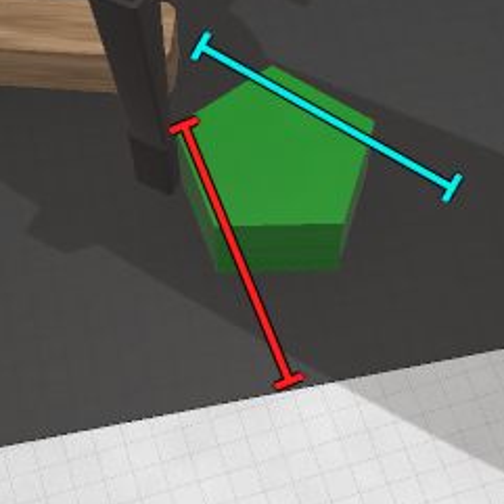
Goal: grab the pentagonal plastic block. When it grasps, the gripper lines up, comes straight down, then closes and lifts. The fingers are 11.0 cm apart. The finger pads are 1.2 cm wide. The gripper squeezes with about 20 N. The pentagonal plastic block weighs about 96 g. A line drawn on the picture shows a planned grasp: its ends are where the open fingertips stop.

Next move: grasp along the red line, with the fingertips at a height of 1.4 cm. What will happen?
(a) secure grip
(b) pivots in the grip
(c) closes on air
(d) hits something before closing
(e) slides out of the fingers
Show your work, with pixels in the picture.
Open fingertips: (184, 125) and (289, 381)
Way in: clear.
The fingers overlap it by 1.9 cm from their tips.
Width at the pads: 4.8 cm
Once gripped, the pads press on it about 20° from head-on.
Weight: about 96 g
Center of mass: (275, 177), 2.3 cm horizontally from the middle of where it's gripped
The pads can hold that.
Answer: a
